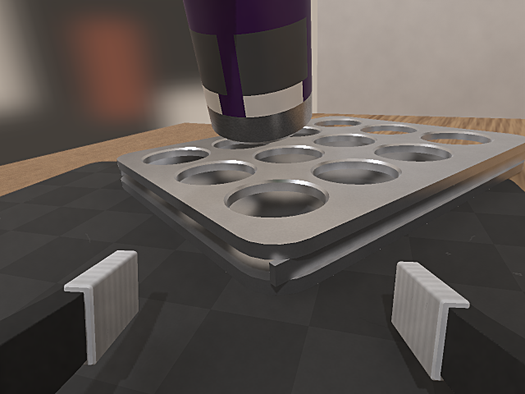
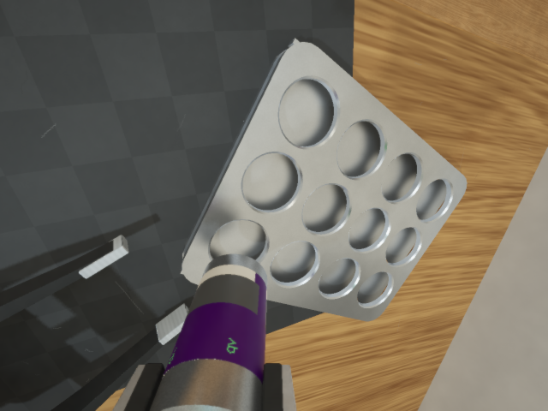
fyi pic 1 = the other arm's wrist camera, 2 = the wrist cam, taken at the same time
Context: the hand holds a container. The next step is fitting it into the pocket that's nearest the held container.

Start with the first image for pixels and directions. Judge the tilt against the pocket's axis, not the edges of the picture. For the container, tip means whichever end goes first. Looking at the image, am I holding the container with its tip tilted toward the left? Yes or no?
No

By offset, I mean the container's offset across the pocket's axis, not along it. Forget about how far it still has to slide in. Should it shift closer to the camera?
No

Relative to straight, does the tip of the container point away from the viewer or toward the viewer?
away
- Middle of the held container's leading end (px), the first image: (262, 120)
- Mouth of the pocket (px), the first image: (276, 195)
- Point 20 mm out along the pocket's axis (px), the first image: (274, 152)
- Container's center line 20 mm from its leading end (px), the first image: (255, 68)
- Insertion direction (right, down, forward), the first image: [0.05, 0.92, 0.38]
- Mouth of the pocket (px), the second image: (240, 247)
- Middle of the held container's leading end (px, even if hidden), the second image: (236, 277)
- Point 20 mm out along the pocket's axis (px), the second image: (245, 262)
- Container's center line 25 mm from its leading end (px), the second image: (229, 311)
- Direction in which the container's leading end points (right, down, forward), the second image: [0.00, -0.43, 0.90]
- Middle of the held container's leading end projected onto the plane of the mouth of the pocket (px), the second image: (227, 248)
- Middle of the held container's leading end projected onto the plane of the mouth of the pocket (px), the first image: (266, 203)

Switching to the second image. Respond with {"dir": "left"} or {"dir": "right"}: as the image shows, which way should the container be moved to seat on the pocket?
{"dir": "right"}

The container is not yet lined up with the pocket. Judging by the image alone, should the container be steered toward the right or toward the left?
Toward the right
